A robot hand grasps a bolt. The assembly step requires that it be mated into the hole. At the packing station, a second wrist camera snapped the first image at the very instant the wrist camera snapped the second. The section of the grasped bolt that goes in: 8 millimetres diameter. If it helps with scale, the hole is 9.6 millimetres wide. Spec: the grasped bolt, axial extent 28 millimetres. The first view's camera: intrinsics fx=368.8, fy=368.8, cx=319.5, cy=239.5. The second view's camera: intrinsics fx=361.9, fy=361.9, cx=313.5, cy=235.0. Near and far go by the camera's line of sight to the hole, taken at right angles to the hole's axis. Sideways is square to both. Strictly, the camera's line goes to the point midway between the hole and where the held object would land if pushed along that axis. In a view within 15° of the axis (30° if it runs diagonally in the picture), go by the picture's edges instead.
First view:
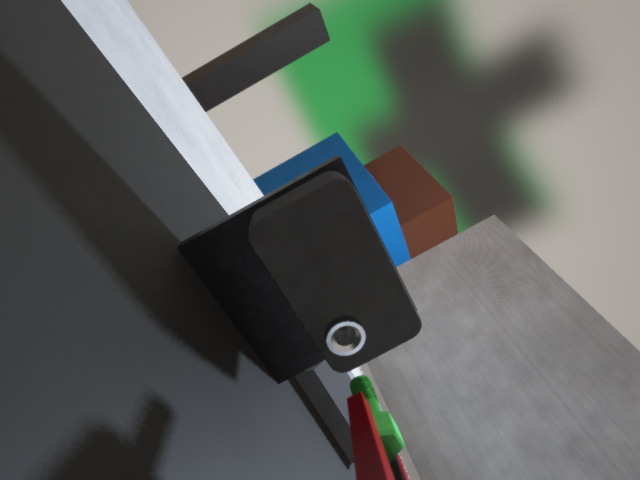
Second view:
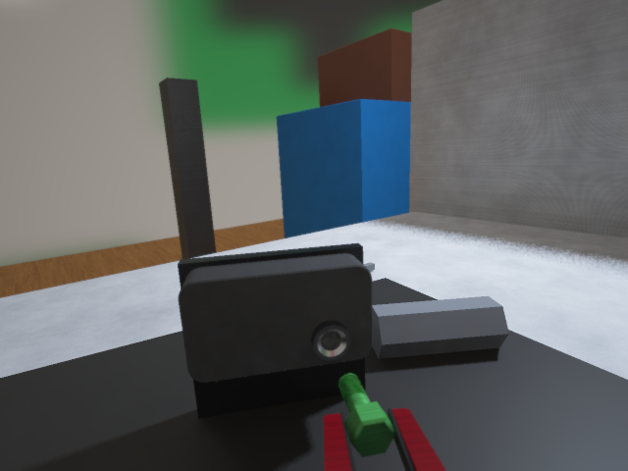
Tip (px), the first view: (360, 383)
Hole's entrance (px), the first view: (346, 338)
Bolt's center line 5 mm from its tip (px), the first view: (363, 393)
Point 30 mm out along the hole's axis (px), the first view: (362, 388)
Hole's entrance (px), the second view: (332, 343)
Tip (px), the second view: (348, 382)
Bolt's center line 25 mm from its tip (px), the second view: (371, 433)
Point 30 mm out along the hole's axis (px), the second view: (351, 384)
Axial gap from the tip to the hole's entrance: 28.3 mm
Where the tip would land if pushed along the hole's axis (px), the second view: (330, 343)
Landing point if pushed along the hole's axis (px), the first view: (345, 338)
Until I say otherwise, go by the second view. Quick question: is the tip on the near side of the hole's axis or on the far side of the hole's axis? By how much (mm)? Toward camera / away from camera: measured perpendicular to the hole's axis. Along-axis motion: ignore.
0.0 mm
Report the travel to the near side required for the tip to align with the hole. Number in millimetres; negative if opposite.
0.0
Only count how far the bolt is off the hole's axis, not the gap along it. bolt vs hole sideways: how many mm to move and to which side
0.7 mm, right
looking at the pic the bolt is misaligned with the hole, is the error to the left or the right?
to the left
